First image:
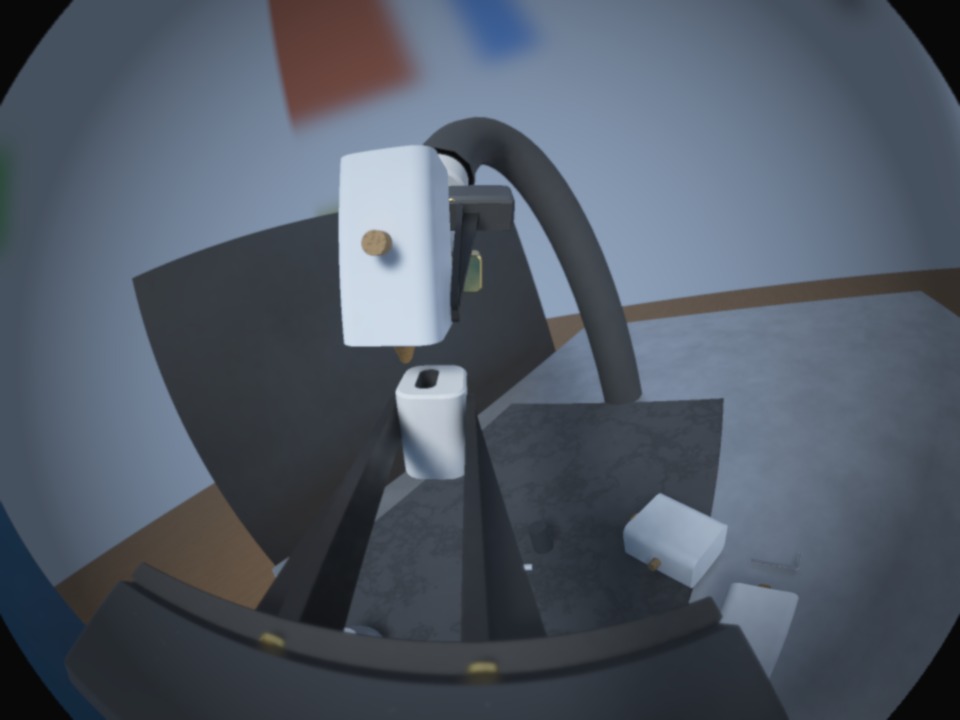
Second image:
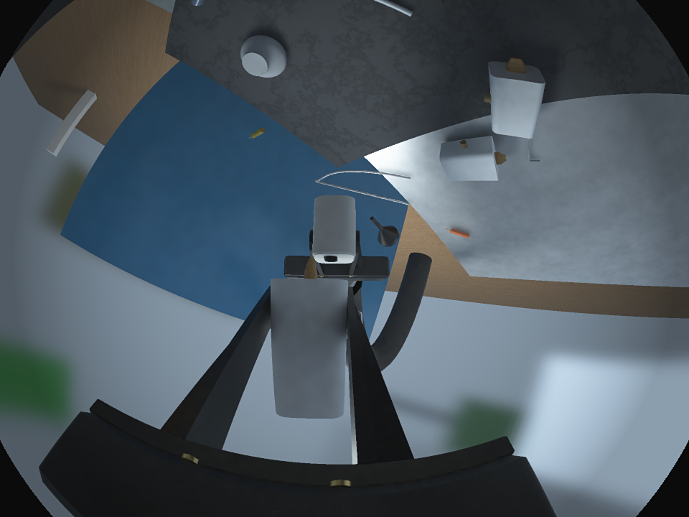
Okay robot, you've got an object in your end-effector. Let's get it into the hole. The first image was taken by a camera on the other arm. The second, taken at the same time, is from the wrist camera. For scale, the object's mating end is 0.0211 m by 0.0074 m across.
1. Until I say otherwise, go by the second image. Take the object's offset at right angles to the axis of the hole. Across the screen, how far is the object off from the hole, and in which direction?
12.2 mm to the left
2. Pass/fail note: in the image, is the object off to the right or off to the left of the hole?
Off to the left
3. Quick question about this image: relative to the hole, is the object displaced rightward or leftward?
It's displaced leftward.
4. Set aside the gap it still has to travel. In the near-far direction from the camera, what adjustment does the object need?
Move it farther from the camera.
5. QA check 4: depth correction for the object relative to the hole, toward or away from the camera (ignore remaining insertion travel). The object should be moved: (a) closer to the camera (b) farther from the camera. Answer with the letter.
b
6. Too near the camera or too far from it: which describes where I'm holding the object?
Too near the camera.
